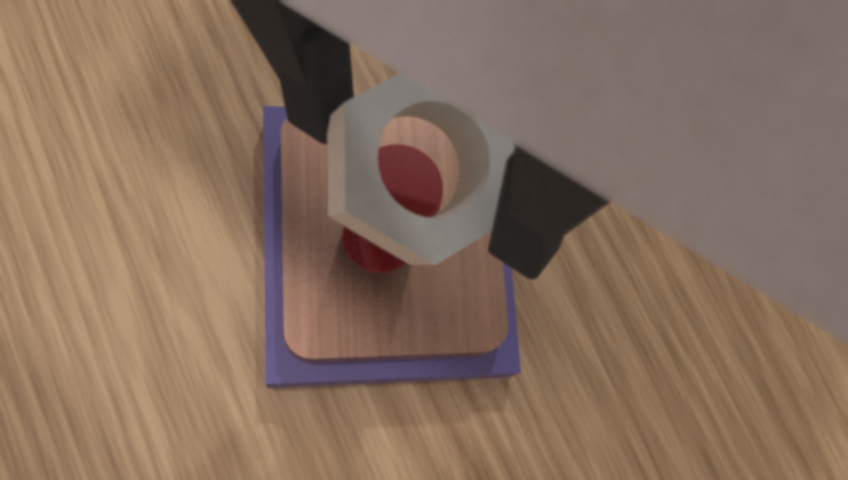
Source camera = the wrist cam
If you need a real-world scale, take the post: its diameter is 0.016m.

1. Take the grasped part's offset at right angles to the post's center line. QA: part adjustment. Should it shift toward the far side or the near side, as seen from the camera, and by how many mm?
Far side, 1.5 mm
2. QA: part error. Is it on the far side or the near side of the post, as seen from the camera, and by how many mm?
Near side, 1.5 mm
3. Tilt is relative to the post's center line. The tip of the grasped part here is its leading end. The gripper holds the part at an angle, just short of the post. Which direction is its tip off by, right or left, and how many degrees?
Left, 12 degrees
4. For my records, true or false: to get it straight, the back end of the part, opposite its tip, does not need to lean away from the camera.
False
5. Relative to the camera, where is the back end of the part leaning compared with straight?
Toward the camera
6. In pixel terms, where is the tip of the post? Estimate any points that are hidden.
[399, 185]
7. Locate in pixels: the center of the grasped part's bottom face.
[408, 169]
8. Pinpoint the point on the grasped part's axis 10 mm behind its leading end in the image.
[427, 162]
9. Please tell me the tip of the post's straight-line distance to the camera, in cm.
14.2 cm
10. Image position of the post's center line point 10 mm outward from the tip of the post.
[407, 164]
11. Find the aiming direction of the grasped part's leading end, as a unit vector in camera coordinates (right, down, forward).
[-0.28, 0.02, 0.96]
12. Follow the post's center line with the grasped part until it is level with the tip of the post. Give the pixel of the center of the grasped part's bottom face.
[399, 194]
